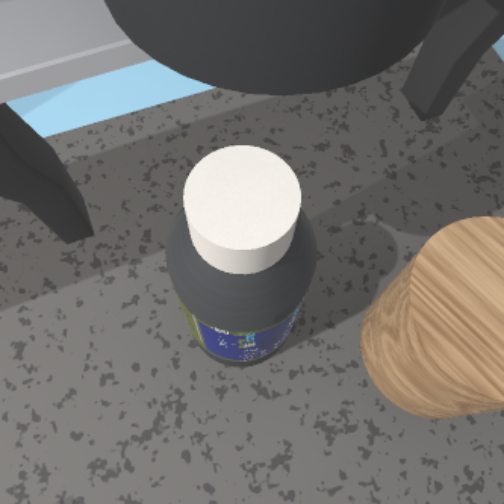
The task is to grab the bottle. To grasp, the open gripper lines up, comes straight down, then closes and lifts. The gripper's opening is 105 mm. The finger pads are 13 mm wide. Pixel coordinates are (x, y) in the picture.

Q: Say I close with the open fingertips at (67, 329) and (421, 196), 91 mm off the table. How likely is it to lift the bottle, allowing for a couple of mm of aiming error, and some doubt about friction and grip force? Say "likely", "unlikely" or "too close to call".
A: too close to call
